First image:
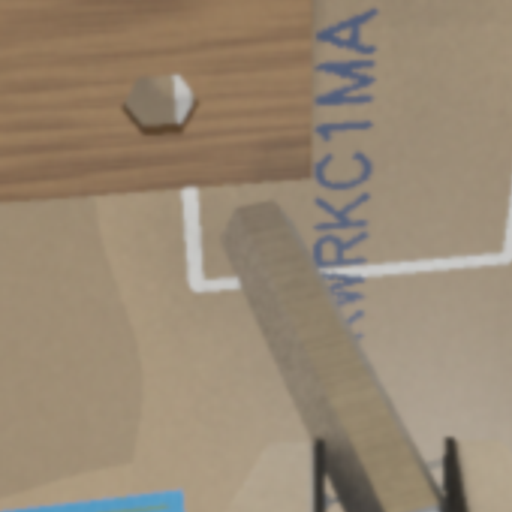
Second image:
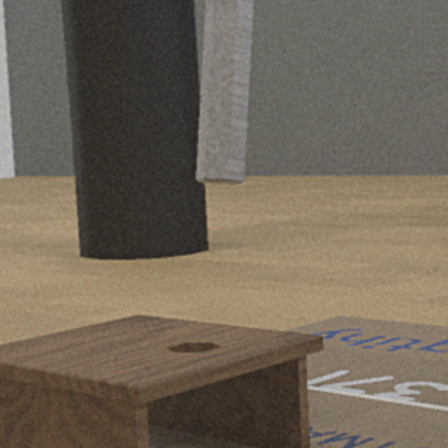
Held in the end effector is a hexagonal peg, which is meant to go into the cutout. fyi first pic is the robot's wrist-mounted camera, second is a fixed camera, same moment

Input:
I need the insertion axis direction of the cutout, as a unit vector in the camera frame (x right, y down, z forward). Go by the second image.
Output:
[0.05, 0.99, 0.10]
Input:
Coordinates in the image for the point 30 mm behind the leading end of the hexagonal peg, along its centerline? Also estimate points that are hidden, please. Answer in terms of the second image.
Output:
(226, 50)
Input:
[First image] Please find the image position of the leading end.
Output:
(255, 229)
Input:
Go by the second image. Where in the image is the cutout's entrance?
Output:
(193, 347)
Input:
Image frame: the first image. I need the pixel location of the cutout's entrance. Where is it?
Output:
(160, 106)
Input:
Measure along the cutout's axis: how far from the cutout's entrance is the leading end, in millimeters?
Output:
35.5 mm
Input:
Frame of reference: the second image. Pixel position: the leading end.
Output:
(219, 182)
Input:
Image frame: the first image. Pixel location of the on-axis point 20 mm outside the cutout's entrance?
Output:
(167, 174)
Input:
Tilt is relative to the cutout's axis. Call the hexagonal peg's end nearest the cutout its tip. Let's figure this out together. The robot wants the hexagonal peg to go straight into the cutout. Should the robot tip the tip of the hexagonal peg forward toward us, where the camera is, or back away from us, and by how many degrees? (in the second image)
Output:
Back away from us, 8 degrees.
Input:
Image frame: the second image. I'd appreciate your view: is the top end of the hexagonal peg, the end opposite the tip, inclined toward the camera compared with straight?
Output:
No
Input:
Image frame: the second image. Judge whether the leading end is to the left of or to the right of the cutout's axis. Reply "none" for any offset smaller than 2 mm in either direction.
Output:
Right
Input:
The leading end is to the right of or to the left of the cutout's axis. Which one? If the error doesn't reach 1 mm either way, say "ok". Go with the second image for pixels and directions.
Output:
Right
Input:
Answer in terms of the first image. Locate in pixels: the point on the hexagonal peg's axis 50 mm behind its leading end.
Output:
(384, 485)
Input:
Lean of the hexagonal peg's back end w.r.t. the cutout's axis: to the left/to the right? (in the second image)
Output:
Right
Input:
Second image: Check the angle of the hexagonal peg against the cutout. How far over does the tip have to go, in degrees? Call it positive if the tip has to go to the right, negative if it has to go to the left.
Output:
+6°
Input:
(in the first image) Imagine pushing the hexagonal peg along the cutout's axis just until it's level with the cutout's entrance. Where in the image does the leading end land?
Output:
(230, 100)
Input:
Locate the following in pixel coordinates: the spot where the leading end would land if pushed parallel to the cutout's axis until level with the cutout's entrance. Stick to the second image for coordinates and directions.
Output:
(227, 338)
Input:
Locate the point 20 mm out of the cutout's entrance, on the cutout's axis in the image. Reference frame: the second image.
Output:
(188, 257)
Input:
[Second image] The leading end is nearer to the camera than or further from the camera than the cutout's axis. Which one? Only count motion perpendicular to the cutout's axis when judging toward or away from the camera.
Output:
Further
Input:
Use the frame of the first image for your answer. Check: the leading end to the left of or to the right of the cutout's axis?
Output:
Right
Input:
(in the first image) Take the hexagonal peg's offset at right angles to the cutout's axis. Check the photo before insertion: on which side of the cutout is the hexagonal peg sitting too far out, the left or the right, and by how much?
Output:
The right, 11.4 mm
